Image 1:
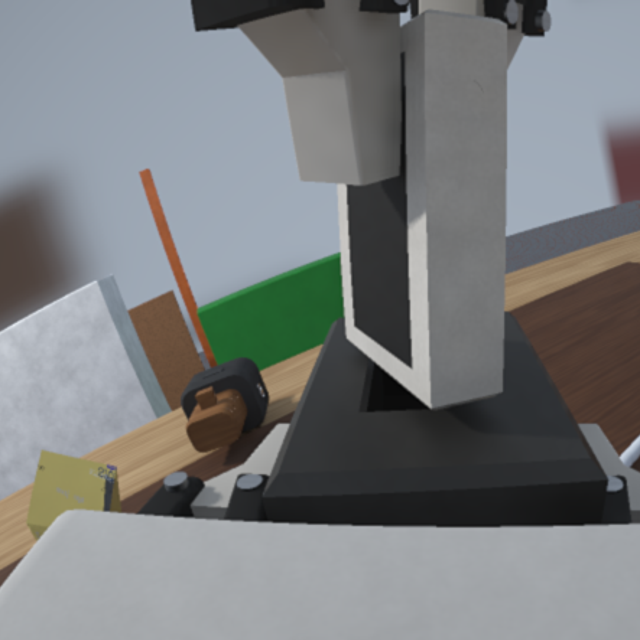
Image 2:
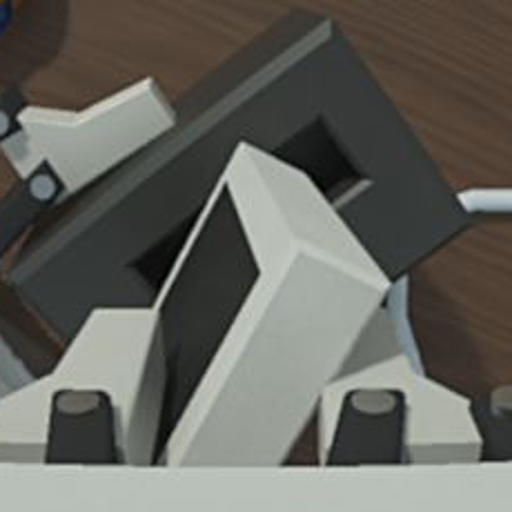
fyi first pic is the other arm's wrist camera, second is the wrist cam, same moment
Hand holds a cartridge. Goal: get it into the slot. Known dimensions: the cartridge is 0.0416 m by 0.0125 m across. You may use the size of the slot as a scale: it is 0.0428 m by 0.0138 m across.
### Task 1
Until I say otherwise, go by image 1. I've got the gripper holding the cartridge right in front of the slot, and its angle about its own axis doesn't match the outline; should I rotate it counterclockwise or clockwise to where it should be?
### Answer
Rotate it 23.9° clockwise.
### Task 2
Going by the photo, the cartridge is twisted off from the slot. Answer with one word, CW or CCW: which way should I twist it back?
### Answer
CW
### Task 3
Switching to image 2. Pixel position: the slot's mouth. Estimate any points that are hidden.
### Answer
(247, 224)
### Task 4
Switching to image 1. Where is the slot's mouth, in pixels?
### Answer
(407, 359)
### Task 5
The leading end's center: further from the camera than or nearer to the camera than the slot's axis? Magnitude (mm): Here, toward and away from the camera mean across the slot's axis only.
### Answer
Nearer, 8 mm
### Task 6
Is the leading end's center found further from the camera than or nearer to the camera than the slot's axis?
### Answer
Nearer
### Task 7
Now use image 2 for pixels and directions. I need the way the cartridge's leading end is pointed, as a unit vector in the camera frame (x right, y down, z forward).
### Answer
[-0.15, -0.36, 0.92]
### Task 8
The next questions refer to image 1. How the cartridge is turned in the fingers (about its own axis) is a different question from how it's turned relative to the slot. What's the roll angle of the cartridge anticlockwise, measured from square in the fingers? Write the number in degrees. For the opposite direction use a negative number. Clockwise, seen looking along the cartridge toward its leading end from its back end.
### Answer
-29.5
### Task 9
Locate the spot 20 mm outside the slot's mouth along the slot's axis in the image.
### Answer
(403, 261)
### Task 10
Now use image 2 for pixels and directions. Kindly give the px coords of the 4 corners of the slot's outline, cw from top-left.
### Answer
(131, 267), (320, 121), (365, 181), (179, 321)
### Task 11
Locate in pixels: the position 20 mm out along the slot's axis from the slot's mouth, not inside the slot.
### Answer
(257, 261)
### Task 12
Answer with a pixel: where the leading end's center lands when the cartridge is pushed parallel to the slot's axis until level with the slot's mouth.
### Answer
(216, 255)
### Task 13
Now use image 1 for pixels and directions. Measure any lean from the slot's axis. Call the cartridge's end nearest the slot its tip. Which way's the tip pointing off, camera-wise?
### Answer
Toward the camera.
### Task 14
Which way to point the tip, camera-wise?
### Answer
Away from the camera.
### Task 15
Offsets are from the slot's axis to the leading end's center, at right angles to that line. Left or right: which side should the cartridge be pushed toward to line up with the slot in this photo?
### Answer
left
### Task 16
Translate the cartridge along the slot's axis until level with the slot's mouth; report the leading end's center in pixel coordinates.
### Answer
(413, 375)
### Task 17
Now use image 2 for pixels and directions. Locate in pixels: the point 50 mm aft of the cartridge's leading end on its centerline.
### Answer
(247, 386)
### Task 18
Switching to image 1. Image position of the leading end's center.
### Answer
(412, 365)
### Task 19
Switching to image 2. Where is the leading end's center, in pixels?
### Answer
(216, 258)
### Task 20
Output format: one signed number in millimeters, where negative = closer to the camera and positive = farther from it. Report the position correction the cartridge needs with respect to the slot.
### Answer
-5
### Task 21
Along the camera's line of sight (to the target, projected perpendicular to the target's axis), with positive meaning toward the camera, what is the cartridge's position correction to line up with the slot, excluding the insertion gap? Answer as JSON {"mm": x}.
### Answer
{"mm": 5}
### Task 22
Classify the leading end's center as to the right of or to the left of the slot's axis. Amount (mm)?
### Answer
Left, 7 mm
